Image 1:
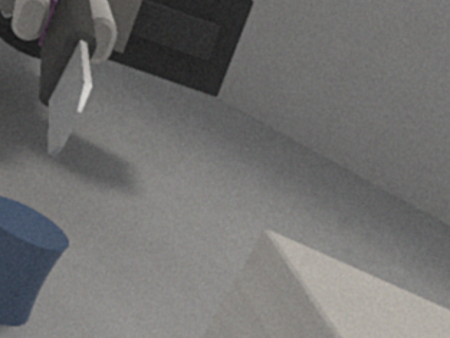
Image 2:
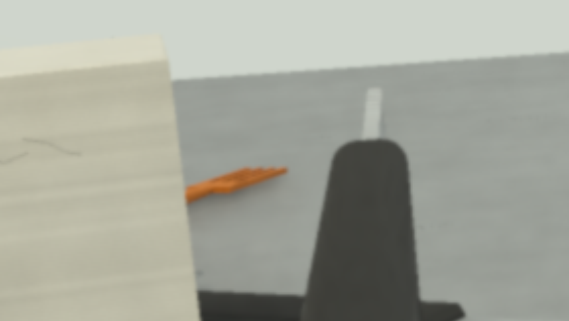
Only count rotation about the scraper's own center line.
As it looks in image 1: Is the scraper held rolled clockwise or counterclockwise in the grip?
clockwise

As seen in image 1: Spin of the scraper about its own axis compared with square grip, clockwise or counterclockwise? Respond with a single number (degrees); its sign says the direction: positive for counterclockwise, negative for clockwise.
-7

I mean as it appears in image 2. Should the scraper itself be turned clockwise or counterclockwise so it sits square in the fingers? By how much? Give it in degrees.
7 degrees clockwise

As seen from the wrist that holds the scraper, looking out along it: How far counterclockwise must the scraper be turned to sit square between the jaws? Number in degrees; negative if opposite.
-7
